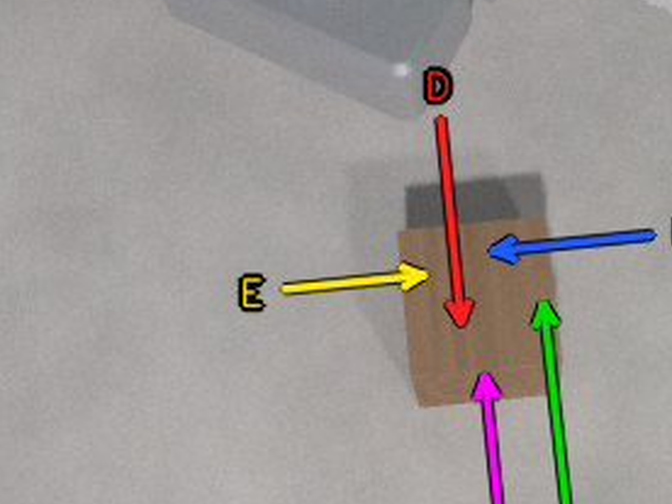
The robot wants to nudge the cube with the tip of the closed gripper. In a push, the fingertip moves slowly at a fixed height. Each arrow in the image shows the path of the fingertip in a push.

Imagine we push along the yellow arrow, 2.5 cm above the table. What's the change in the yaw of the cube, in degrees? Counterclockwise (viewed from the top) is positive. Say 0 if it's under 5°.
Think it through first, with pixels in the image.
The push goes from (285, 289) to (422, 275).
In the image, it goes mostly right.
The center of mass is at (480, 315). Projected to the push's height, it's at (479, 308).
The push's line passes above the center of mass.
Pushing right, above the center of mass, turns it clockwise.
Answer: -23
